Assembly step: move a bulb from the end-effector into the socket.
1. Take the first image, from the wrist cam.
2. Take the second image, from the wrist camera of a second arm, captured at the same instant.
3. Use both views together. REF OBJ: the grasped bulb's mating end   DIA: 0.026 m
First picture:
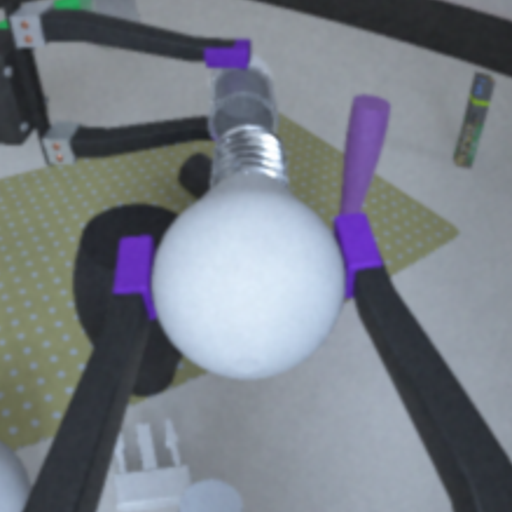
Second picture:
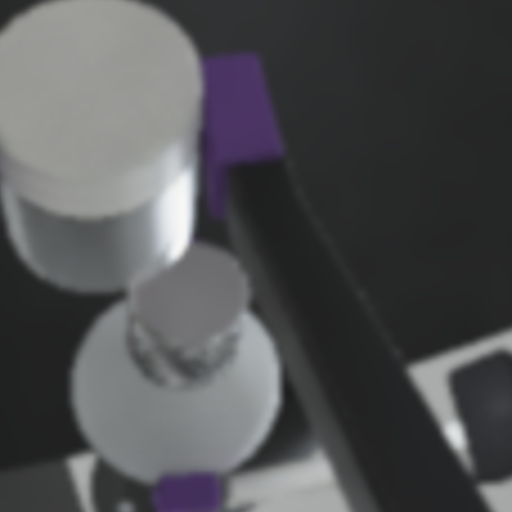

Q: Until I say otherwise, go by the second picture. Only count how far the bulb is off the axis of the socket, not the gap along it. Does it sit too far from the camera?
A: Yes.
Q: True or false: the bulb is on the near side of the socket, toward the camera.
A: False
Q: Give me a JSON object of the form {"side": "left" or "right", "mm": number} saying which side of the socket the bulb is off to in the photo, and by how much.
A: {"side": "right", "mm": 16.7}
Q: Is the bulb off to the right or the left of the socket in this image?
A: The right
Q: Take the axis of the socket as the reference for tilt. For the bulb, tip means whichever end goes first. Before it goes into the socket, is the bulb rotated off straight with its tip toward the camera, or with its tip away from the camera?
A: It's rotated with its tip away from the camera.
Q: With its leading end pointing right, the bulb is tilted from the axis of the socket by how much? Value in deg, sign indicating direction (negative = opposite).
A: 1
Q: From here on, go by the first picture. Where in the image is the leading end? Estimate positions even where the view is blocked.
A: (250, 153)
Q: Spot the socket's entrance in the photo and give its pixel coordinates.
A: (243, 123)
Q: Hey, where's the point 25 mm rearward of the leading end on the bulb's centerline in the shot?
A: (249, 201)
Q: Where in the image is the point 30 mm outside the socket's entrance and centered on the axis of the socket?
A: (245, 165)
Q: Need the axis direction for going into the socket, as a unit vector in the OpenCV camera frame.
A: [0.03, -0.59, 0.81]
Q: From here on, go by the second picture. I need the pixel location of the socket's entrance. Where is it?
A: (100, 210)
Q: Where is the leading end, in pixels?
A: (189, 291)
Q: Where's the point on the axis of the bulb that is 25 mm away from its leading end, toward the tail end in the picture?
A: (183, 337)
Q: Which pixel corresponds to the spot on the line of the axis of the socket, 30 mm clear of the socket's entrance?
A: (106, 279)
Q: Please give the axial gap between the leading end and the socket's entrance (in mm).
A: 44.7 mm
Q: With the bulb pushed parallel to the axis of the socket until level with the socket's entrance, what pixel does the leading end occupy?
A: (197, 191)
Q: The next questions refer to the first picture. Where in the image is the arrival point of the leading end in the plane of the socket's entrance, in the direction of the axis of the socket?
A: (245, 89)
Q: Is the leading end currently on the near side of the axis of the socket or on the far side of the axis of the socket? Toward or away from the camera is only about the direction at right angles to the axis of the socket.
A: near side
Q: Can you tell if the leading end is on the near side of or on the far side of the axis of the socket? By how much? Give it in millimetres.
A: near side, 16.9 mm
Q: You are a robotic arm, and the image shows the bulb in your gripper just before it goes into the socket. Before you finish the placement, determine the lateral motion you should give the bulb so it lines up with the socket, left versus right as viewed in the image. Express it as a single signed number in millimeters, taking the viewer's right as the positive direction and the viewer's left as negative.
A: -1.9 mm
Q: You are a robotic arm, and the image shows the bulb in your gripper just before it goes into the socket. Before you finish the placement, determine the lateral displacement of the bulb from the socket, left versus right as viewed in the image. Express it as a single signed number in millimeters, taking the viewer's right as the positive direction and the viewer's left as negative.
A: +1.9 mm
